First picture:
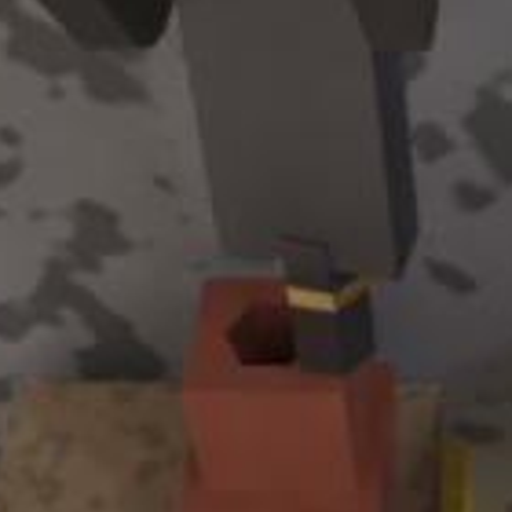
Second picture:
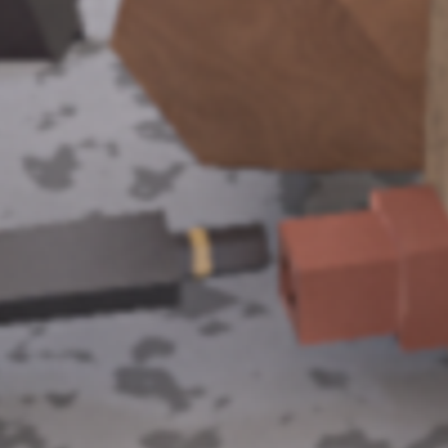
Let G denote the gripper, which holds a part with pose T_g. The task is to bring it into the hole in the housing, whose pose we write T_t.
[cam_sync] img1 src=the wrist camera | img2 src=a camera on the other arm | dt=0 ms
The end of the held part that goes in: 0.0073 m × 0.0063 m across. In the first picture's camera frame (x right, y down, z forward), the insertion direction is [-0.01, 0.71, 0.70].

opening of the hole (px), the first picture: (271, 333)
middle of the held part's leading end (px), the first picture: (335, 345)
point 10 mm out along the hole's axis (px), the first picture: (256, 256)
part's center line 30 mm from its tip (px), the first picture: (298, 83)
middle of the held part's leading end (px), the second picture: (265, 246)
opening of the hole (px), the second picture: (288, 283)
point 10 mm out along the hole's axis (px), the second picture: (218, 292)
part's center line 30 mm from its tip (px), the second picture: (54, 271)
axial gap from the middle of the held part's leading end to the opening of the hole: 2.0 mm
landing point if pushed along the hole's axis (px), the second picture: (279, 244)
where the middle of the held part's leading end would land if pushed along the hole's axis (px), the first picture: (337, 360)
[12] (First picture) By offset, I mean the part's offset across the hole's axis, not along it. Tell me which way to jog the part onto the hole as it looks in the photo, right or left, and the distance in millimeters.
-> Left, 5.1 millimeters
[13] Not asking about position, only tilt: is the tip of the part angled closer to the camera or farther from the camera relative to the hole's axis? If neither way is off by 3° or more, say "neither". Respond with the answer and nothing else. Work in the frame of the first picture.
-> neither
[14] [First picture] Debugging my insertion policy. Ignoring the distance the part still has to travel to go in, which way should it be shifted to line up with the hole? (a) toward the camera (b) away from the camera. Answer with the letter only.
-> b
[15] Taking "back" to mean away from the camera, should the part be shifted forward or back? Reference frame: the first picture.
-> back
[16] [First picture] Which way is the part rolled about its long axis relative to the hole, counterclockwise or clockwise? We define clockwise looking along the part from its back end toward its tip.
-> clockwise
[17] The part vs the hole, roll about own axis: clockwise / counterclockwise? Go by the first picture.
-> clockwise
